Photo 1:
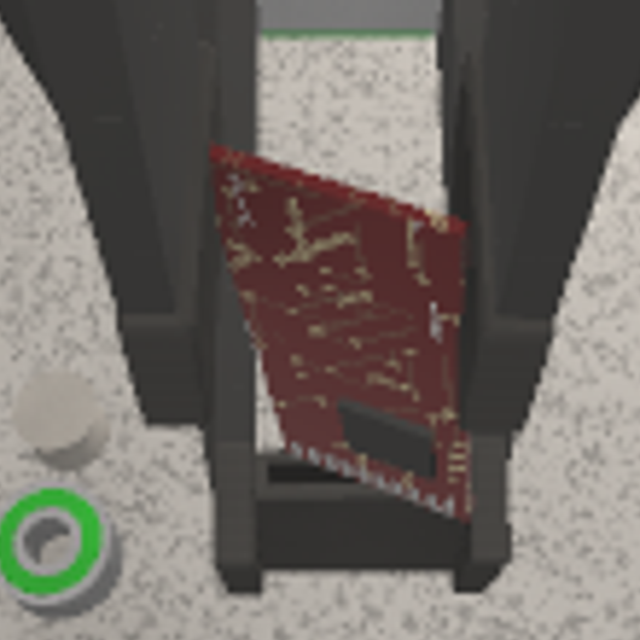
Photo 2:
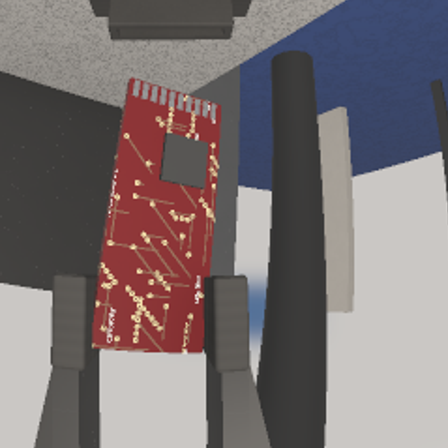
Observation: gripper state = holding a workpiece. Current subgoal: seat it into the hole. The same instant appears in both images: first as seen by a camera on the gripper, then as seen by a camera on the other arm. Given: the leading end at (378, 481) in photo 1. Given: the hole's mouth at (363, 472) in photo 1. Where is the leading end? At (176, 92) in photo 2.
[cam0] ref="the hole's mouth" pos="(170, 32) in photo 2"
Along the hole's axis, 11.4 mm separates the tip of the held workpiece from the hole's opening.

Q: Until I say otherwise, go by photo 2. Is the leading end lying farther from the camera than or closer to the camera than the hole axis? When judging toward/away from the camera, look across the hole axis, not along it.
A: Farther
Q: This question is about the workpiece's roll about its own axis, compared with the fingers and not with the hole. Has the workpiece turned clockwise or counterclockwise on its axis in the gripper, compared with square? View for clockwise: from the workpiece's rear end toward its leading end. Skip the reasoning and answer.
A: Clockwise
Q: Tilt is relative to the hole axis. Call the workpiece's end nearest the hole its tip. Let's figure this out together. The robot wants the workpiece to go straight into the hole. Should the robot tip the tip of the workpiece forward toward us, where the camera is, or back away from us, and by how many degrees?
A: Forward toward us, 2 degrees.
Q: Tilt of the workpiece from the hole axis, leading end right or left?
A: Right
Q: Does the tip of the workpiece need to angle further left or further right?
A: Further left
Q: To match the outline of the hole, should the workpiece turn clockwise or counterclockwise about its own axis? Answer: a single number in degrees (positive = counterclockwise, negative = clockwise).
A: 26
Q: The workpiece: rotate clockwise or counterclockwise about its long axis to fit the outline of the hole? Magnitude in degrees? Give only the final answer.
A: 26° counterclockwise
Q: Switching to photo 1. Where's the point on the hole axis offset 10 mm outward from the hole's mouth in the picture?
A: (366, 437)
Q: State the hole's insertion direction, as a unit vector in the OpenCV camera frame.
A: [-0.02, 0.36, 0.93]
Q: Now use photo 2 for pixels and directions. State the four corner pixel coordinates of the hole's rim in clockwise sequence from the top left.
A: (117, 29), (224, 28), (223, 35), (118, 36)
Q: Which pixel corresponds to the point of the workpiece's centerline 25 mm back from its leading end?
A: (163, 209)
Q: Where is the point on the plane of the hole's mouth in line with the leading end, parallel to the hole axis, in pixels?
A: (176, 46)
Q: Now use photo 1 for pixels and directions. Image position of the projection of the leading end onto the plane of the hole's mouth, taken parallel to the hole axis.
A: (374, 519)
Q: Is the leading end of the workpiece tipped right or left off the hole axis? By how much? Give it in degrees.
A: 6° right
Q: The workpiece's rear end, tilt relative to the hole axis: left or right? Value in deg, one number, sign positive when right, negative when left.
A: -6
